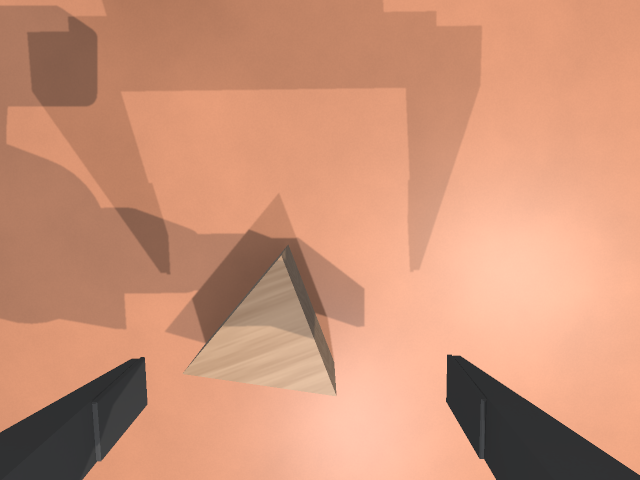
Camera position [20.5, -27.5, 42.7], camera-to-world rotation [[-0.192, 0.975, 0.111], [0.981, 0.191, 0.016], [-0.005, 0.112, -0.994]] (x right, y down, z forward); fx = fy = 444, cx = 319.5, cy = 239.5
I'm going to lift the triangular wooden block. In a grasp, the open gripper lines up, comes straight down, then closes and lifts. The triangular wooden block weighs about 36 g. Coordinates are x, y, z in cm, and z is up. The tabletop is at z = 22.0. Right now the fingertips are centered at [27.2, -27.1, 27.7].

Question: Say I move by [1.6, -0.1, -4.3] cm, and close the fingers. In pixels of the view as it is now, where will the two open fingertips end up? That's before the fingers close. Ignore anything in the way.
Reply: [177, 371] and [410, 369]

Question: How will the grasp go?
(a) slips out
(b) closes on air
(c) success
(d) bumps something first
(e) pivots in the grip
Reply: c

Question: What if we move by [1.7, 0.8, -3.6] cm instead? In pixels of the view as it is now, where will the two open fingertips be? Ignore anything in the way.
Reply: [190, 386] and [432, 384]

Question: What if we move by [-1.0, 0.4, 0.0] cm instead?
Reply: [162, 355] and [464, 352]

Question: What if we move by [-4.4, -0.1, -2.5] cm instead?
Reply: [186, 249] and [452, 246]

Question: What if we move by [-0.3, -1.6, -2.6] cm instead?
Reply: [133, 340] and [391, 337]

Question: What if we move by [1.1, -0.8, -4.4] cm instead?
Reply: [163, 358] and [396, 355]

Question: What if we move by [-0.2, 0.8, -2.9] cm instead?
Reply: [193, 349] and [446, 347]
